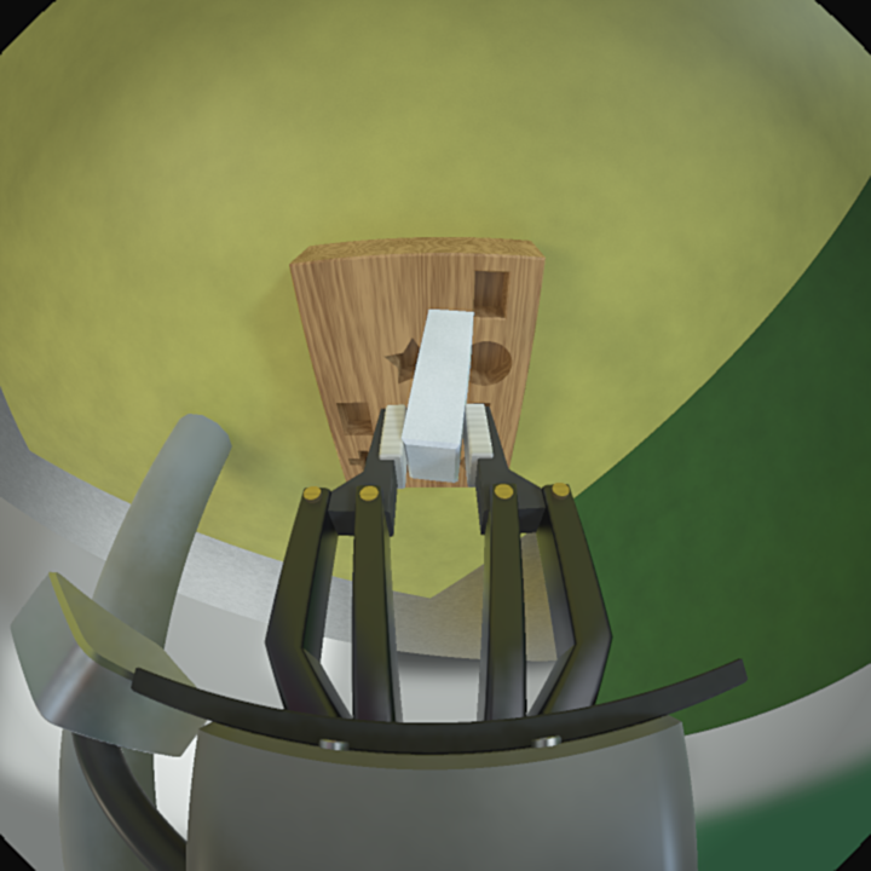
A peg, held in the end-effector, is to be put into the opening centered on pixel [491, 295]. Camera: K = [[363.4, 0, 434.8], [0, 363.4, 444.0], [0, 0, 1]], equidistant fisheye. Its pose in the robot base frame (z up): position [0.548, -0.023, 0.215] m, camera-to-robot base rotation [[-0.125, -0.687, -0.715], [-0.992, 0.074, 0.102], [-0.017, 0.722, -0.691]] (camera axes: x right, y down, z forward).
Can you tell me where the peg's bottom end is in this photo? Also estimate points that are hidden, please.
(451, 333)
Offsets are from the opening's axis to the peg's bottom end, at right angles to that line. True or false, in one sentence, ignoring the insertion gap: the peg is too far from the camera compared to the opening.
False, it is not too far from the camera.
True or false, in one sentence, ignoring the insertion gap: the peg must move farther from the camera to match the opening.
True, it must move farther from the camera.
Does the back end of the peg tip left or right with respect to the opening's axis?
left
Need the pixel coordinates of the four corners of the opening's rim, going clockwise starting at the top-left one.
(475, 271), (509, 272), (505, 318), (473, 317)
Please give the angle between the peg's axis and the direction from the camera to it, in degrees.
43.1
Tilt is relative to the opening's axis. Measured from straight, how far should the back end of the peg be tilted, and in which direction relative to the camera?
12.7°, toward the camera
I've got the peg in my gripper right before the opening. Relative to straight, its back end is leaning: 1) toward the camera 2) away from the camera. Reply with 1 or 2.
2
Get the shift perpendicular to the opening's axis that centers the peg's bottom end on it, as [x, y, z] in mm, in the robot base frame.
[-4.0, -21.2, 0.0]
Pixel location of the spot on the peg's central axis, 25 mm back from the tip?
(444, 379)
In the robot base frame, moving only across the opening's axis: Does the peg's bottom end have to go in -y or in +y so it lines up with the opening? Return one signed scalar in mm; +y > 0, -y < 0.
-21
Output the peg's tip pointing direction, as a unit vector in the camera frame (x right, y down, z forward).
[0.13, -0.86, 0.49]
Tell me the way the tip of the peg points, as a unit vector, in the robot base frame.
[0.23, -0.14, -0.96]
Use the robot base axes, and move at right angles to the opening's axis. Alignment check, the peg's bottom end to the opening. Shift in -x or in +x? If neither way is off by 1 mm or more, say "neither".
-x
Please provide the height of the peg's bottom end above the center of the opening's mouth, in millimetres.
46
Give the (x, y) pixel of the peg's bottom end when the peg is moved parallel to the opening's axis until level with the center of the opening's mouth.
(449, 291)
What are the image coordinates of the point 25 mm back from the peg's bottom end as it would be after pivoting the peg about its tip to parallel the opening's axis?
(452, 366)
